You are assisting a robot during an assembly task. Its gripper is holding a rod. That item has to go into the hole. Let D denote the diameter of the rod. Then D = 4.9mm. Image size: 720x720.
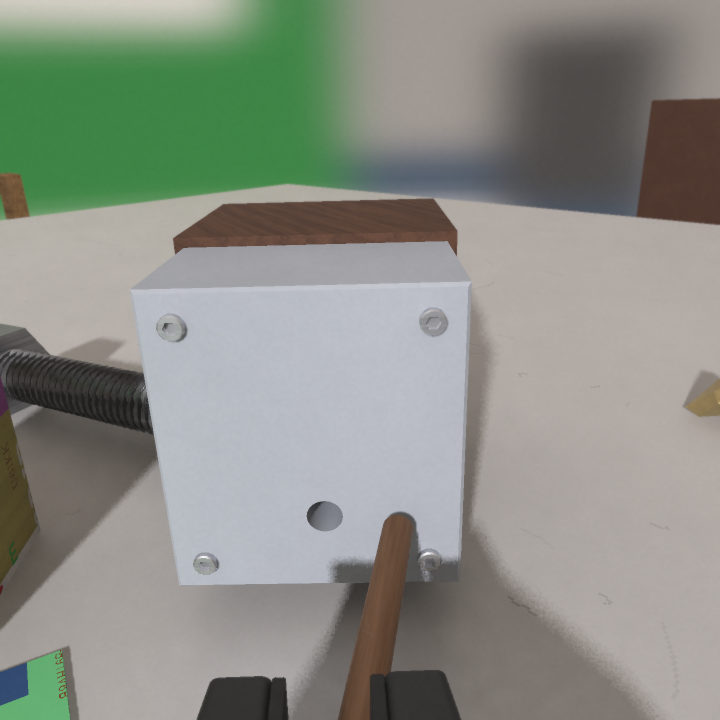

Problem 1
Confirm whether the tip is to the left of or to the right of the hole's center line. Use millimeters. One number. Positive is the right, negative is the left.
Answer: 12.0
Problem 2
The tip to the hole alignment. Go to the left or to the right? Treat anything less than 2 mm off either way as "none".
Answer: left
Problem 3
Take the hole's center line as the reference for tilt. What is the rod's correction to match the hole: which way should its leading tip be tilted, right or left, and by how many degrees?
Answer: Left, 10 degrees
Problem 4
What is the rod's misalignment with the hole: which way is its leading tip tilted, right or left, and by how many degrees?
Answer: Right, 10 degrees
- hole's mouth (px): [324, 516]
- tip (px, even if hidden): [398, 526]
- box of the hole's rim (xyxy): [306, 501, 342, 531]
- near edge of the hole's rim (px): [324, 501]
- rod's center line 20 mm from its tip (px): [380, 618]
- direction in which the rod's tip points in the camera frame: [0.17, -0.37, 0.91]
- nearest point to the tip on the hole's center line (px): [323, 525]
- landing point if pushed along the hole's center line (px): [397, 517]
